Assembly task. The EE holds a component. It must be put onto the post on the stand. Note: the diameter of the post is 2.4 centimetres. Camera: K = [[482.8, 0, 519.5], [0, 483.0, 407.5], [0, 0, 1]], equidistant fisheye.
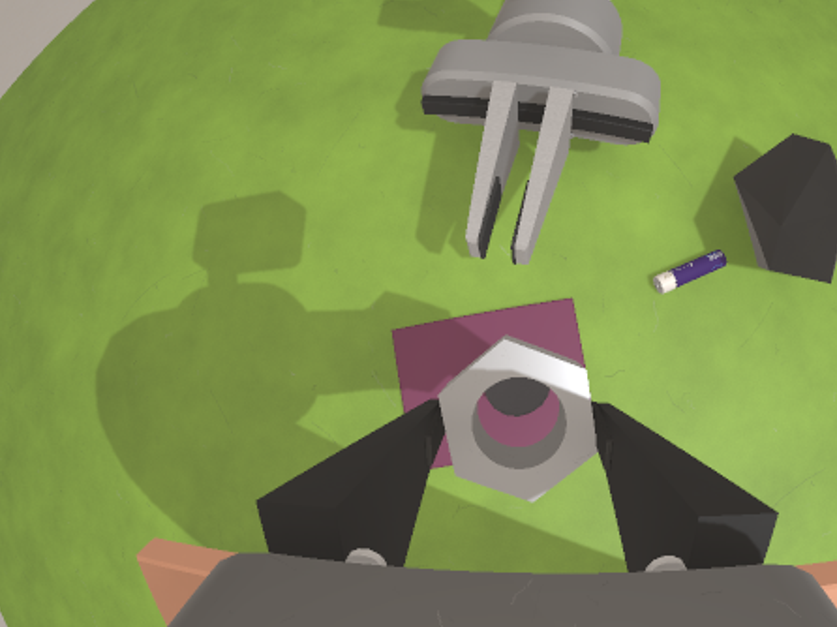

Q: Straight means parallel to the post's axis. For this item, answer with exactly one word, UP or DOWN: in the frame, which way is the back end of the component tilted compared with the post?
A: DOWN
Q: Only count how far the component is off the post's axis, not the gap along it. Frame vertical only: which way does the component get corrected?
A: Toward the top
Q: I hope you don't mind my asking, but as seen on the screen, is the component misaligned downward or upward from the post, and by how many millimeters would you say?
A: Downward, 9 mm
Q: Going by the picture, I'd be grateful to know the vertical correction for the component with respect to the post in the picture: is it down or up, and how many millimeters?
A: Up, 9 mm
